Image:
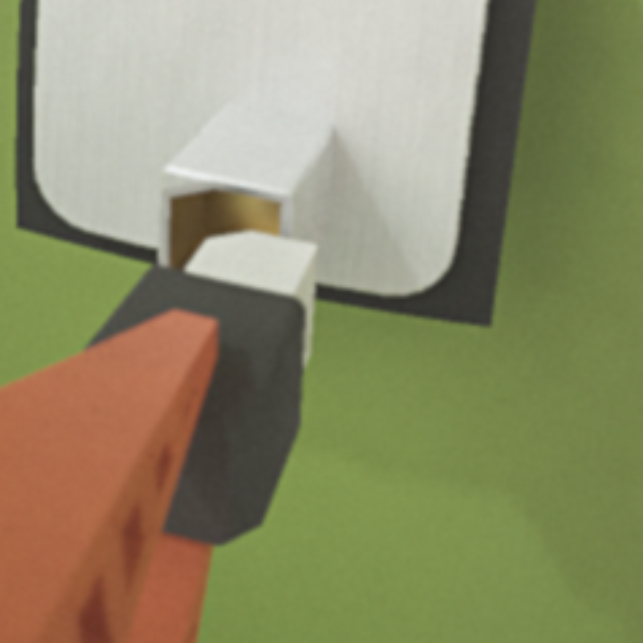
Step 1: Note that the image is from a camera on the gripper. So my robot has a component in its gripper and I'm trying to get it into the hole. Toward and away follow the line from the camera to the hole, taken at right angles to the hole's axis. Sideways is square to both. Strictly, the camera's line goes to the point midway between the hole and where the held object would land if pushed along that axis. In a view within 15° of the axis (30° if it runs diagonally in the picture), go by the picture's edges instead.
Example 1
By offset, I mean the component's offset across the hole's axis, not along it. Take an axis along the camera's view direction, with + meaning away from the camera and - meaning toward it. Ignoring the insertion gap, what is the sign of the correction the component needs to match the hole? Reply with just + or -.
-
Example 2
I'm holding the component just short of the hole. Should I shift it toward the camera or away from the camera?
I should shift it toward the camera.
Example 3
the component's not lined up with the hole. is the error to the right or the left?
to the right
